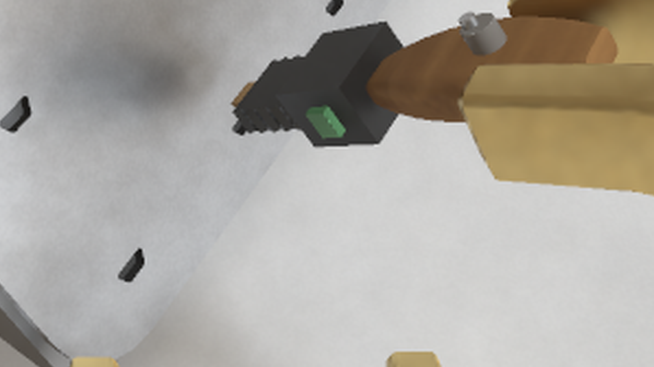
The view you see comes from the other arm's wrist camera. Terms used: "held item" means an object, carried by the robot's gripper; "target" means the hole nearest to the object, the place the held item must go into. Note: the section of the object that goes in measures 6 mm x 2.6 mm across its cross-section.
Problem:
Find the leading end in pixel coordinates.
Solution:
[242, 98]

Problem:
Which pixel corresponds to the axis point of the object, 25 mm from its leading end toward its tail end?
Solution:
[345, 86]

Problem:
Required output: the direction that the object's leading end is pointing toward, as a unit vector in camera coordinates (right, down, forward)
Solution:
[-0.56, 0.12, 0.82]

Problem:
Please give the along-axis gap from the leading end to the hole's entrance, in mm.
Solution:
9 mm

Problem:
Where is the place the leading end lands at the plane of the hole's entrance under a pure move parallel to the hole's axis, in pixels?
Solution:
[208, 96]

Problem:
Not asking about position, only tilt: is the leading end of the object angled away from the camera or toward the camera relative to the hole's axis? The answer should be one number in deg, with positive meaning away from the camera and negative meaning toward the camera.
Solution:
5.8

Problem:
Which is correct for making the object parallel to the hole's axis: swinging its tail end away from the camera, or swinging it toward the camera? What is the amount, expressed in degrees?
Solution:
Away, 5.8°

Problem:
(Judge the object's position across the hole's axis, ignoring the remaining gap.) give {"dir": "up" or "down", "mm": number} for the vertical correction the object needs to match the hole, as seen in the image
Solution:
{"dir": "down", "mm": 4}

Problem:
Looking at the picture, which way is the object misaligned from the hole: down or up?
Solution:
Up

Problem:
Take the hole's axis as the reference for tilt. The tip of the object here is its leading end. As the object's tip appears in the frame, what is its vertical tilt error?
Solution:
Tip tilted down

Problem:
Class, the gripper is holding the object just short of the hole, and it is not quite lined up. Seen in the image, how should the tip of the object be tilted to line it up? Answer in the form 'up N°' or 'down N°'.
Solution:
up 6.2°

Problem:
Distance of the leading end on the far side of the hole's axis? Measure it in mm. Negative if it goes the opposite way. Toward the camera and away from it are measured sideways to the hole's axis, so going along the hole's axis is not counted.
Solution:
-10

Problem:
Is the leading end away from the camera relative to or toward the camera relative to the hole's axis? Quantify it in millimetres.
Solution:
Toward, 10 mm
